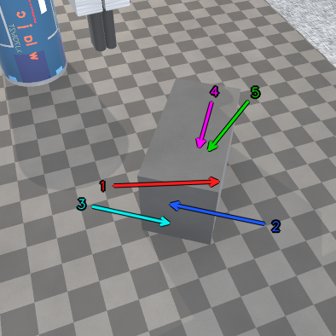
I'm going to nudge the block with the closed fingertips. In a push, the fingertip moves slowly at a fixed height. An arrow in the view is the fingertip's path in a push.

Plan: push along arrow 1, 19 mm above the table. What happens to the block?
It slides, and turns counterclockwise by about 50° (seen from above).
